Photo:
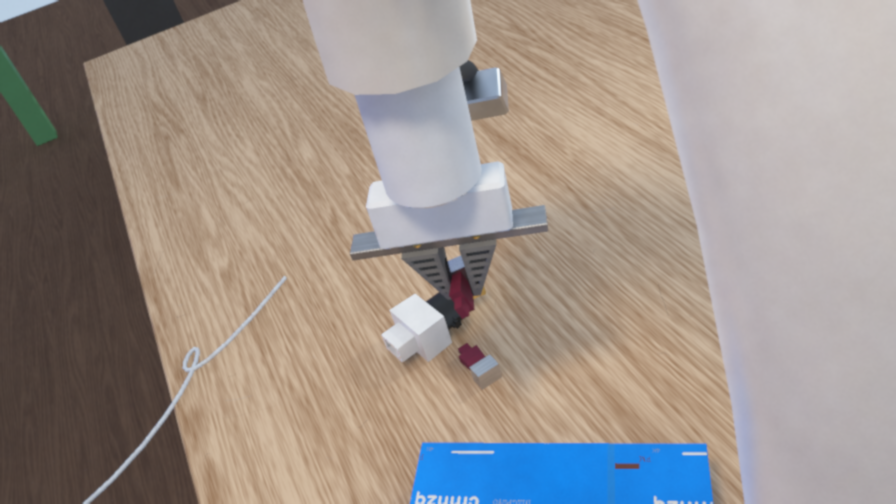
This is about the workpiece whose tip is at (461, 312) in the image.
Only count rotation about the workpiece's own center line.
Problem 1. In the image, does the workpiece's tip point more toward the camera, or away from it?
Toward
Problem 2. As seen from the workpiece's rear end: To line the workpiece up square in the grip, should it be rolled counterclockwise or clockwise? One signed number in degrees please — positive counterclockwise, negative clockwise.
18
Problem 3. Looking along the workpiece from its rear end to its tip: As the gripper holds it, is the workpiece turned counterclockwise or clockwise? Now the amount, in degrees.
18 degrees clockwise
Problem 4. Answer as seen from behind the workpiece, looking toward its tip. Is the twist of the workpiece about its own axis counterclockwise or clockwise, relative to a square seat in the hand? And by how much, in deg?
18 degrees clockwise
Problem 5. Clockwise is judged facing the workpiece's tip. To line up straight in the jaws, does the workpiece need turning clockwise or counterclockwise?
Clockwise
